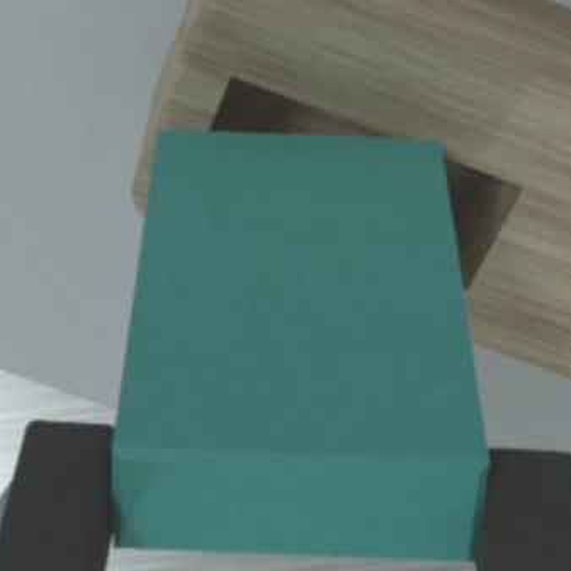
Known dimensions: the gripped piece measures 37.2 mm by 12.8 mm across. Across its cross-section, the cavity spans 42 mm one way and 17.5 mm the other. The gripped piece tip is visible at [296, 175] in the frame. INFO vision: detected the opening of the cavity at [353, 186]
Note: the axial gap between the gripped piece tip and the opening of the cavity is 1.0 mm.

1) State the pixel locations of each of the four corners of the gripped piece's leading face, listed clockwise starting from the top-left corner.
[164, 133], [431, 143], [424, 216], [164, 206]
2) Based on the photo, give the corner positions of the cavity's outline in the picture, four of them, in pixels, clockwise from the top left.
[231, 75], [524, 187], [467, 290], [185, 186]
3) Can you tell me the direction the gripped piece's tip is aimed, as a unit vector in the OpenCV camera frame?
[0.03, -0.58, 0.81]
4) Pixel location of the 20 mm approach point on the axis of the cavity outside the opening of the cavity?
[351, 263]
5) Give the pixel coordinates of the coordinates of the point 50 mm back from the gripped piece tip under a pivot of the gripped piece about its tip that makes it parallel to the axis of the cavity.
[279, 389]
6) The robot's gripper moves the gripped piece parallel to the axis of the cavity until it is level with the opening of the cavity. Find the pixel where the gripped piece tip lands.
[296, 171]
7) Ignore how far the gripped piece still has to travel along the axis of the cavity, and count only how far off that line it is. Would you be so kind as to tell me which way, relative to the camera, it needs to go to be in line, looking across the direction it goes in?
Away from the camera
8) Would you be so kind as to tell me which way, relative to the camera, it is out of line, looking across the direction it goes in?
Toward the camera
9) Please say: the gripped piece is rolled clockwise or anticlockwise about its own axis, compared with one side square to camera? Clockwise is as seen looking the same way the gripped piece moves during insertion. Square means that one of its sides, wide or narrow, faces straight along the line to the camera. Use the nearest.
clockwise
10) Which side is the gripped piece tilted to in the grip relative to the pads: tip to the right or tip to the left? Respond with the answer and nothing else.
left
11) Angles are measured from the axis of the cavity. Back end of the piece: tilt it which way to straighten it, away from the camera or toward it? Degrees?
Away from the camera, 2°
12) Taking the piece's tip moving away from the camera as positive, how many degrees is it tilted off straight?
2°
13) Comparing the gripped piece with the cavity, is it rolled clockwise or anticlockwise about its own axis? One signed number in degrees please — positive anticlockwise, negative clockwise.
+19
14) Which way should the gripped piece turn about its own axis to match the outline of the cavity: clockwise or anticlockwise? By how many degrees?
clockwise, 19 degrees
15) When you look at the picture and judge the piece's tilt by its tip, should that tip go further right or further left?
The tip should go further right.
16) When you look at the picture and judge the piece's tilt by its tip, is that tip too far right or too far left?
The tip is too far left.
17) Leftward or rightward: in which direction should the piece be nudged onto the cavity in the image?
Rightward
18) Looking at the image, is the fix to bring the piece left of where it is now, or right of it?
The fix is to bring it right.
